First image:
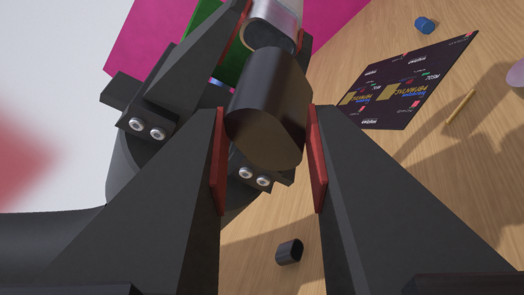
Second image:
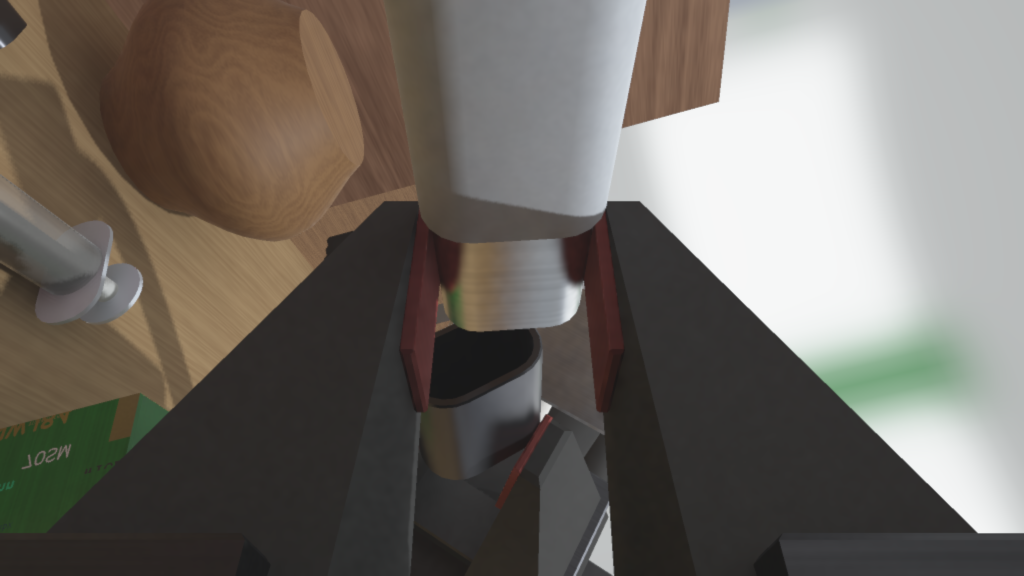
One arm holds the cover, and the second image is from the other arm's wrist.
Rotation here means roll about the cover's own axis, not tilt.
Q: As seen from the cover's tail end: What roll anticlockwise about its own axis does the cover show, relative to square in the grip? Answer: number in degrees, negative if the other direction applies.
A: 29.4

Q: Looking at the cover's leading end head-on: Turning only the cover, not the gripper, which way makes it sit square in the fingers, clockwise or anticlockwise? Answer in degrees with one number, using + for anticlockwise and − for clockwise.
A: 29.4

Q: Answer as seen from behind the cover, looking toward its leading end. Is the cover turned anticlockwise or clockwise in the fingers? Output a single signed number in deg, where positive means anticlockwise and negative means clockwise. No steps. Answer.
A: 29.4

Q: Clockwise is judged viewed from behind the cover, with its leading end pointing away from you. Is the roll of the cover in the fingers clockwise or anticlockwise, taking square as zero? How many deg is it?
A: Anticlockwise, 29.4°
